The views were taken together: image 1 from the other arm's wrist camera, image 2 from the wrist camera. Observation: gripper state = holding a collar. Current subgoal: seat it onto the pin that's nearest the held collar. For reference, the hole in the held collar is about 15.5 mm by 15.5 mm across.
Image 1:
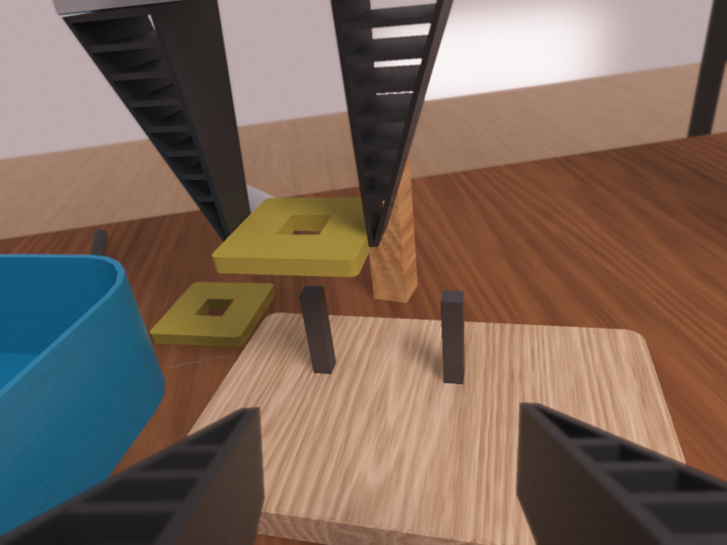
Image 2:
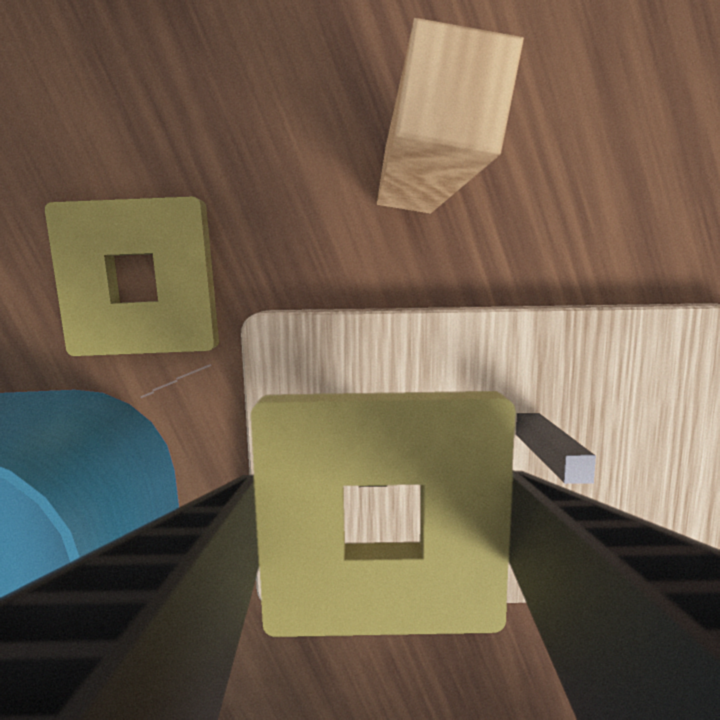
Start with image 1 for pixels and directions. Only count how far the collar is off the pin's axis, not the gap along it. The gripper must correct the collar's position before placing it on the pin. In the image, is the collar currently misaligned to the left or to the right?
To the right
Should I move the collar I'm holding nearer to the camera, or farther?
I should move it nearer.
